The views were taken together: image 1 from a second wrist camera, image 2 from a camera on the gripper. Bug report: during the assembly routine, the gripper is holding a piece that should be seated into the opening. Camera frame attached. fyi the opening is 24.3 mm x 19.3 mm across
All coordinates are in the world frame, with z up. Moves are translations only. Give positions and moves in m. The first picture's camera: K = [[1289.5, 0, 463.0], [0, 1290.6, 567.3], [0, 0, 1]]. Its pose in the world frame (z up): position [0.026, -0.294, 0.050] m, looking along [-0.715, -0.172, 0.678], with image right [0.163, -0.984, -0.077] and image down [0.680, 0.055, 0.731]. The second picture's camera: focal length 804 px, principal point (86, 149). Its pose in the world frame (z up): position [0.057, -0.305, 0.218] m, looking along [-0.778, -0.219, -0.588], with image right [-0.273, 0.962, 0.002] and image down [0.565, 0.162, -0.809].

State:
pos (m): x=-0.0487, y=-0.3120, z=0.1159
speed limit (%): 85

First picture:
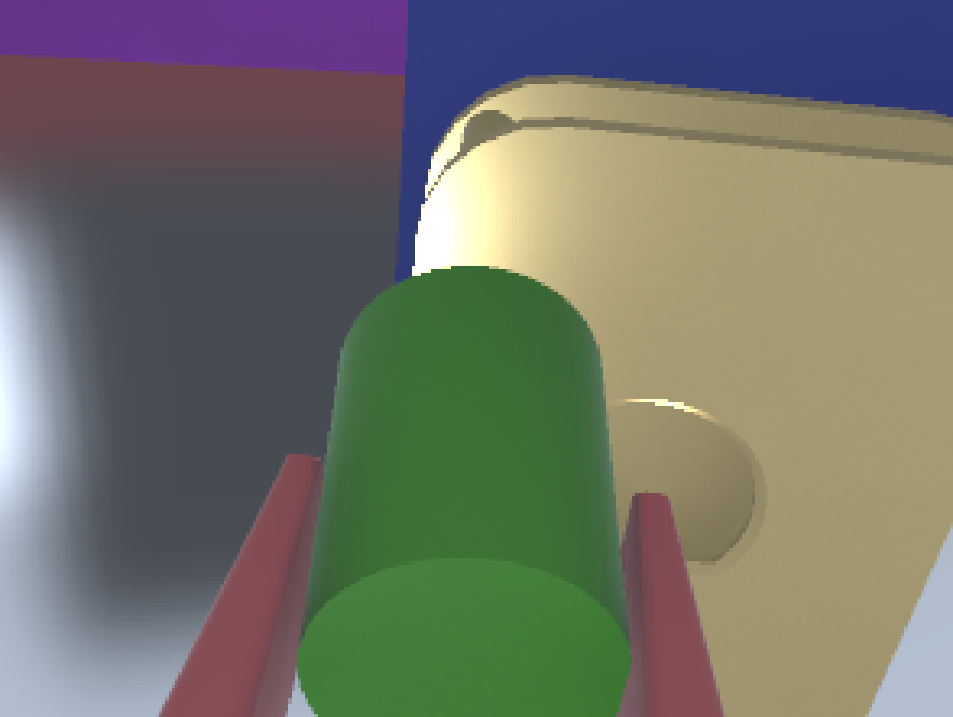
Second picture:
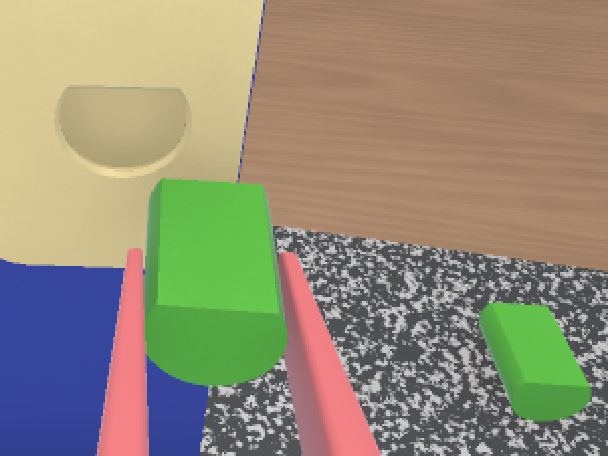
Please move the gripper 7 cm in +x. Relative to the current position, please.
x=0.0700, y=0.0000, z=0.0000

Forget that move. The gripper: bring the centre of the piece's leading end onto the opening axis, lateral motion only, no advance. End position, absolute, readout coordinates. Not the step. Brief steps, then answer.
Now at x=-0.0487, y=-0.3120, z=0.1159
Move by x=0.0040, y=-0.0170, z=0.0165
x: -0.0487 + 0.0040 = -0.0447
y: -0.3120 - 0.0170 = -0.3290
z: 0.1159 + 0.0165 = 0.1324
Answer: x=-0.0447, y=-0.3290, z=0.1324
